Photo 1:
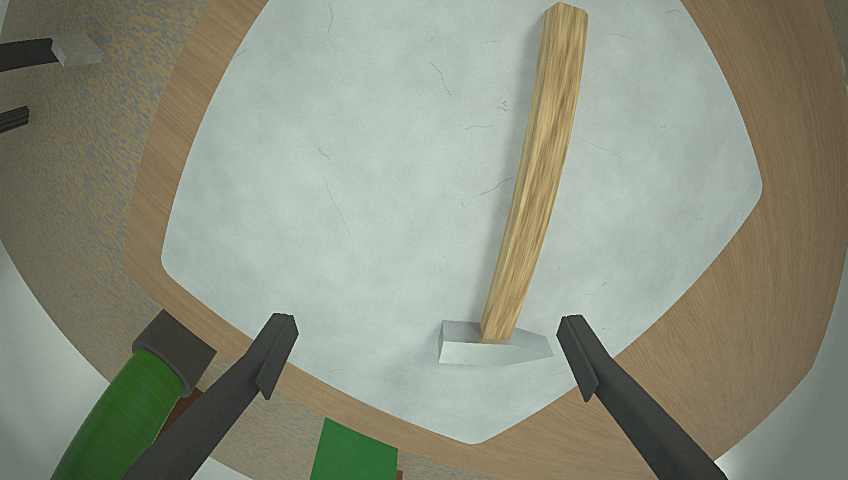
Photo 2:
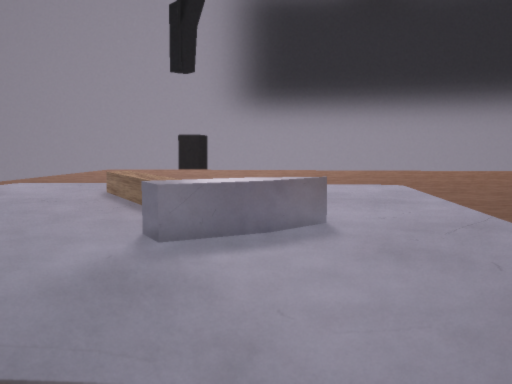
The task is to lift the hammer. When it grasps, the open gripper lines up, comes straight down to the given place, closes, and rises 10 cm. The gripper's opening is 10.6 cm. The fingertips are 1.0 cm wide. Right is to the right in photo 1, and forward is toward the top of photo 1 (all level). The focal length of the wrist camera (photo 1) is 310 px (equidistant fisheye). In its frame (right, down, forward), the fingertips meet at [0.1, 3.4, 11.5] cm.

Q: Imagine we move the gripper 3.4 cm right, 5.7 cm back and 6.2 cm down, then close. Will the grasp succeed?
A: Yes.

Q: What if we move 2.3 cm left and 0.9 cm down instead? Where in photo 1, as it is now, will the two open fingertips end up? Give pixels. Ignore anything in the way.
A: [257, 307] and [500, 314]

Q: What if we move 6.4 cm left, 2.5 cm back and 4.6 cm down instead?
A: [240, 298] and [408, 307]

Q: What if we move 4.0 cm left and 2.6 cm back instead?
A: [238, 355] and [456, 373]

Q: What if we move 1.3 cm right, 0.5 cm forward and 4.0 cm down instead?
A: [347, 263] and [557, 263]

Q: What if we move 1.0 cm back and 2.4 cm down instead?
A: [317, 307] and [537, 308]

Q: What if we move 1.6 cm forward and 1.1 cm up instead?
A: [275, 309] and [579, 311]

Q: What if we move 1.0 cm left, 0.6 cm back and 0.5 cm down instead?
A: [283, 326] and [530, 331]
